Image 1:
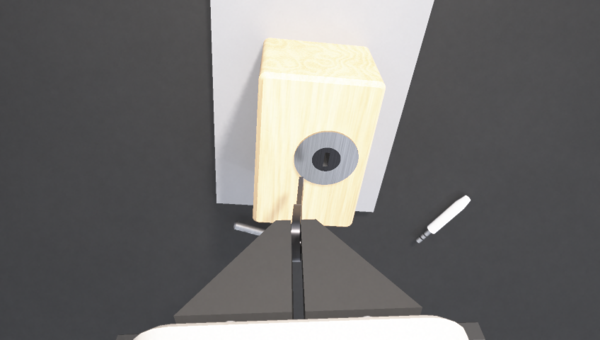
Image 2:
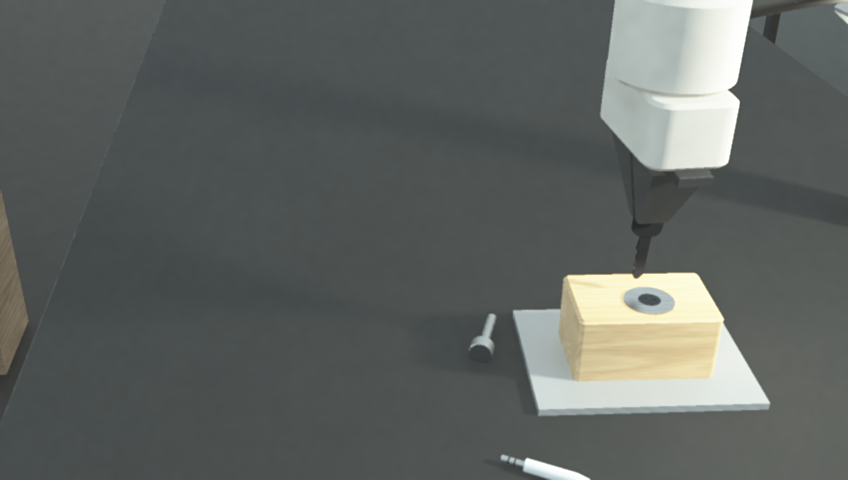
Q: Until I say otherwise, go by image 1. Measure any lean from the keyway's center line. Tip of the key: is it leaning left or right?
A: Right.
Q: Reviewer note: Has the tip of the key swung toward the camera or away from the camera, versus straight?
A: The tip has swung 7° away from the camera.
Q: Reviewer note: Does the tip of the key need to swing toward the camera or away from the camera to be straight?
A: The tip needs to swing 7° toward the camera.
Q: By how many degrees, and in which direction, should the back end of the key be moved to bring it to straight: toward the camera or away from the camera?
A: 7°, away from the camera
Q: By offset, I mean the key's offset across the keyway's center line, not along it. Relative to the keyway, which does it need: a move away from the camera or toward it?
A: toward
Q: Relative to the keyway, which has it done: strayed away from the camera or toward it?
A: away
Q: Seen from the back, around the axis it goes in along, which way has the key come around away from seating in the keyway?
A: Counterclockwise
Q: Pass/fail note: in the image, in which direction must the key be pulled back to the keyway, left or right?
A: Right
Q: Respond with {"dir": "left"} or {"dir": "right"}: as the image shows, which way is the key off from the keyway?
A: {"dir": "left"}
